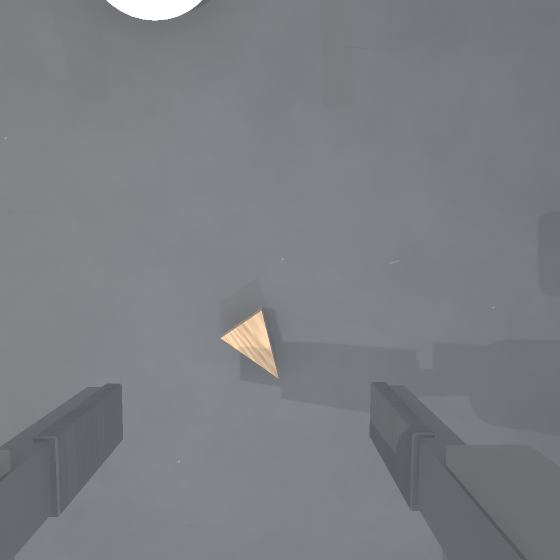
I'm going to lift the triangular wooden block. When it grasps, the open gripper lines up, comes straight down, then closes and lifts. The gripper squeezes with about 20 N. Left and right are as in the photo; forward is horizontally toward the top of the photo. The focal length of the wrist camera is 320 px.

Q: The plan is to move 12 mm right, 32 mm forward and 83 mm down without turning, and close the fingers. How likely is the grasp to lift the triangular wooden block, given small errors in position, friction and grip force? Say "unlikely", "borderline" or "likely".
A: borderline

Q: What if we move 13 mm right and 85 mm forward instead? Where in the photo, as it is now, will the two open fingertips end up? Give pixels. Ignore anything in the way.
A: (149, 210) and (404, 213)

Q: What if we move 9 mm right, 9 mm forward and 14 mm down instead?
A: (156, 378) and (380, 377)

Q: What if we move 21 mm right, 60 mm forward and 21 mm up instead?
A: (151, 273) and (449, 274)

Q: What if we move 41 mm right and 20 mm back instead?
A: (220, 454) and (460, 451)

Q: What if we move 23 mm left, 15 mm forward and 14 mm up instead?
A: (42, 392) and (322, 391)

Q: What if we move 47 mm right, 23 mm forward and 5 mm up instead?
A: (230, 361) and (484, 360)

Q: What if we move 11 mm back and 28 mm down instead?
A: (147, 407) and (352, 406)
